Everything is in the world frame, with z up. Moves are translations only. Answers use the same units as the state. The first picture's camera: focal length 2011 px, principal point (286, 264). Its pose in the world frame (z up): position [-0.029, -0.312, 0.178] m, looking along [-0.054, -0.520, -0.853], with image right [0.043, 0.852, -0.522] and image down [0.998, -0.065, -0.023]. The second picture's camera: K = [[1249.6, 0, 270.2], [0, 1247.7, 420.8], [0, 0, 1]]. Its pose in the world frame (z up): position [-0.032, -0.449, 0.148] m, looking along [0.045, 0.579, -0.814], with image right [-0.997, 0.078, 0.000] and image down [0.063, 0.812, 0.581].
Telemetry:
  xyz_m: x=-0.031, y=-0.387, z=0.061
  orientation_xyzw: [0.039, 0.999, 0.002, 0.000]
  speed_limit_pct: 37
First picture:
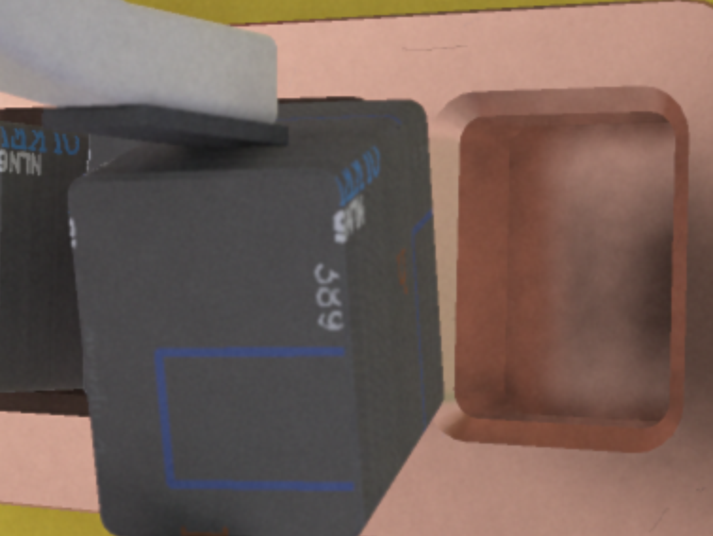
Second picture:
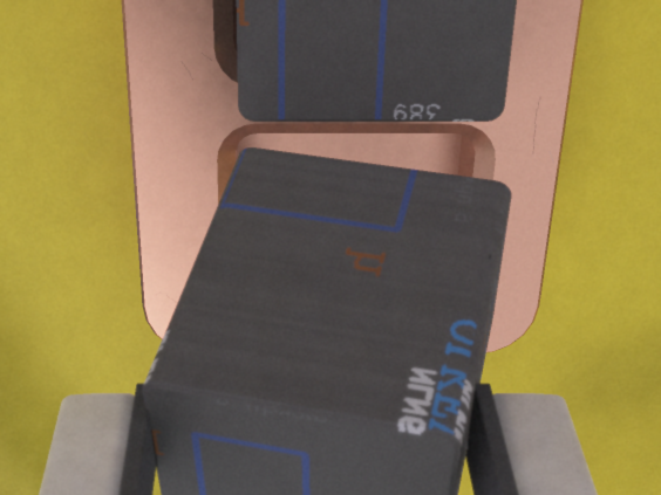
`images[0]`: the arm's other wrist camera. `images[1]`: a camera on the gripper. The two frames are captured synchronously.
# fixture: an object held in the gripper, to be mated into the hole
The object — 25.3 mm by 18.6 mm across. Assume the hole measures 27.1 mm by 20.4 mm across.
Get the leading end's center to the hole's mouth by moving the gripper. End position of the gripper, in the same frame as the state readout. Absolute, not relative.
x=-0.030, y=-0.377, z=0.039
